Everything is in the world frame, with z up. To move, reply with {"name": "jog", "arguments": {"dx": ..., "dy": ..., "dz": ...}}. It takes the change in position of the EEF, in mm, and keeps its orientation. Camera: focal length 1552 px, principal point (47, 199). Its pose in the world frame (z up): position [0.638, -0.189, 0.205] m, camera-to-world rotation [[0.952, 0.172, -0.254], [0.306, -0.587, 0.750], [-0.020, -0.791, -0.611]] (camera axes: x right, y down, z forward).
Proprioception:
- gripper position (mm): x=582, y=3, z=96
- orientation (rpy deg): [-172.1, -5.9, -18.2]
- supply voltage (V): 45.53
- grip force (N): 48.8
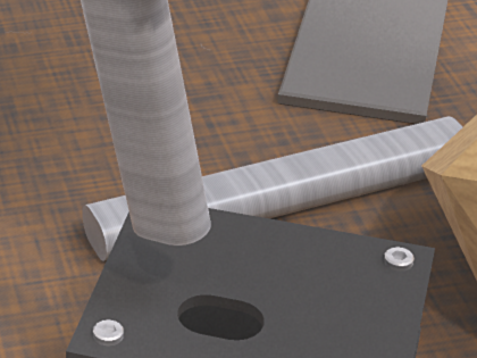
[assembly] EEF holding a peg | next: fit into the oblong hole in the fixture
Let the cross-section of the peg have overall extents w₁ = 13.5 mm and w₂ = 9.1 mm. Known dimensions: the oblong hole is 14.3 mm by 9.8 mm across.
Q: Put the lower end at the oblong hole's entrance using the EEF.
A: {"name": "jog", "arguments": {"dx": 10, "dy": -5, "dz": -13}}
